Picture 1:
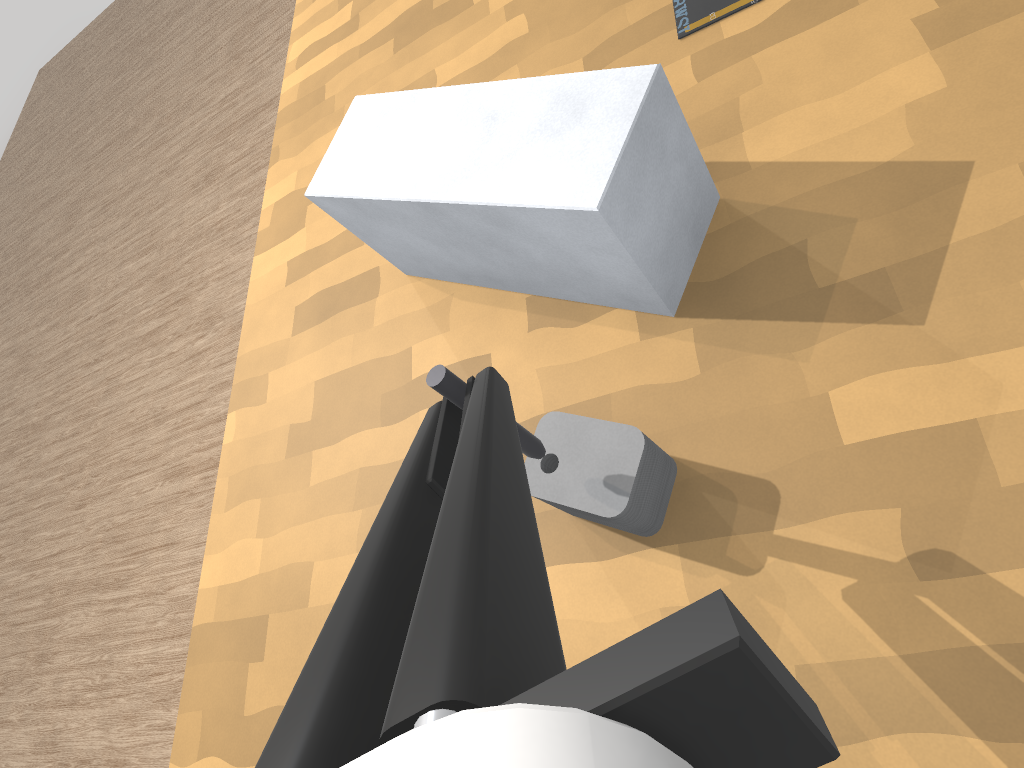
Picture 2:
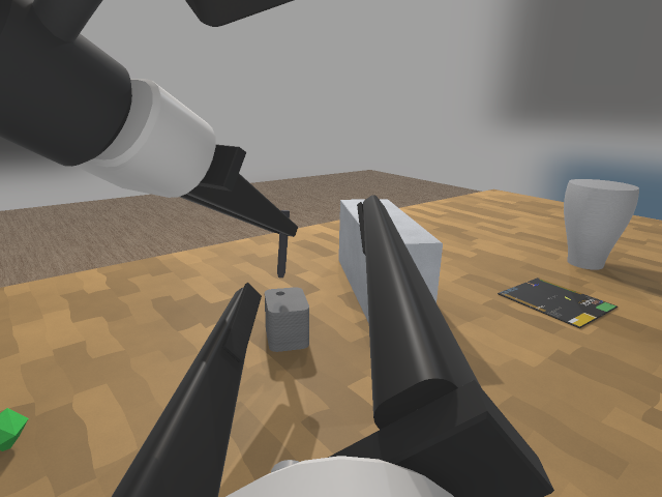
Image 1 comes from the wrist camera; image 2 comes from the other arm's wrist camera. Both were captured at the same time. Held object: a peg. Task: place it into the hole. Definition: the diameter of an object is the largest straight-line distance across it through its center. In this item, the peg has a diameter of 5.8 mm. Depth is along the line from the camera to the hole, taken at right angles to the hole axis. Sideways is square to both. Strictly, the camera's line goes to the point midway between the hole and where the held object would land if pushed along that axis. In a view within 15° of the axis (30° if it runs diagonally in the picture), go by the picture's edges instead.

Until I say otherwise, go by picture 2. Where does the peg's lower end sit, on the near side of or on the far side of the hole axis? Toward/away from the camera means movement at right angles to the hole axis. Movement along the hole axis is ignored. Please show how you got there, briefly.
Picture 2: tip at x=280, y=277, hole at x=280, y=293
Picture 1: tip at x=540, y=452, hole at x=549, y=463
Let g be the gap along the axis, d the offset away from picture 2's camera, and s the offset to the right in picture 2
s ≈ 0.6 mm
In picture 2 it looks 11.2 mm out along the axis: 0.9 g + 0.43 d = 11.2
In picture 1 it looks 3.8 mm out along the axis: 0.54 g + 0.83 d + 0.1 s = 3.8
Solving: g = 14.9 mm, d = -5.2 mm
So: near side
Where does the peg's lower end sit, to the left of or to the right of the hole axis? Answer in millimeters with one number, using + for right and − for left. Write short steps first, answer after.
Tip at x=280, y=277, hole at x=280, y=293
Gap along the axis ≈ 14.7 mm
Pushed straight in, it lands at x=281, y=296
Its miss has a component of 0.9 px right
Scale that way ≈ 1.43 px/mm
Offset = 0.9 / 1.43 = 0.6 mm
So: 0.6
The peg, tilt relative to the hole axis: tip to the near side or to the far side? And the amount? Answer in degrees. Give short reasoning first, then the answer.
If it were straight, the peg would be seen about 67° from end-on
It's seen about 73° from end-on
Its back end leans 73 - 67 = 6° to the far side, so its tip points to the near side
So: near side, 6°
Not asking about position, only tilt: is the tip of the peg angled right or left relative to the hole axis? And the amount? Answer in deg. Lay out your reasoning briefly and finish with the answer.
Tip at x=280, y=277
30 mm back along its center line: x=283, y=234
If it were straight, that would be at x=280, y=235
The difference has a component of 3.7 px right
At about 1.51 px/mm, that's 3.7 / 1.51 = 2.5 mm
Its back end leans asin(2.5 / 30) = 5° that way, so its tip points left
So: left, 5°
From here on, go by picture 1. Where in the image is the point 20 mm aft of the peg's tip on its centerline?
x=499, y=422
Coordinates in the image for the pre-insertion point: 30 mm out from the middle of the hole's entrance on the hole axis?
x=496, y=432
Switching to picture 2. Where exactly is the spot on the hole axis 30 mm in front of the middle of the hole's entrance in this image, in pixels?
x=279, y=253
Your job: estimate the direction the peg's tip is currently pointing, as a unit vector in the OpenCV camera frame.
[-0.09, 0.97, 0.21]
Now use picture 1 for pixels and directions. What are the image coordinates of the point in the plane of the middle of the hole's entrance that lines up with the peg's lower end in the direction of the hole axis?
x=563, y=466
